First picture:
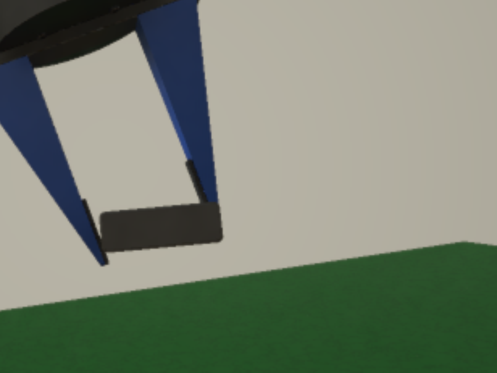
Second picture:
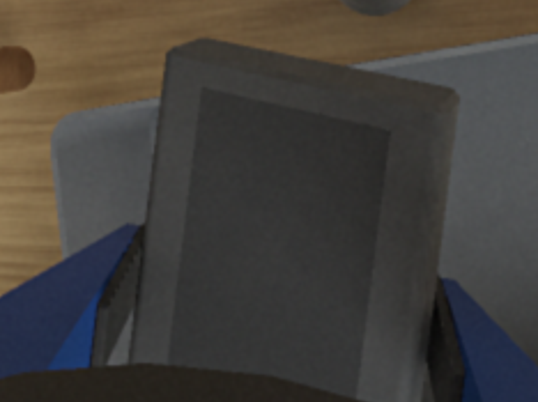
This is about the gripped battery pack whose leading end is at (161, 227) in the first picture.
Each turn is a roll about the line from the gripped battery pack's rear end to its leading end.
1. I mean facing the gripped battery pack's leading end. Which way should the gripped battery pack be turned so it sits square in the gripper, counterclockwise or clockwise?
Counterclockwise
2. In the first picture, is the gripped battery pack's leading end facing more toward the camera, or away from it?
Toward
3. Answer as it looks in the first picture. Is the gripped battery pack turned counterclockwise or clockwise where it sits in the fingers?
Clockwise
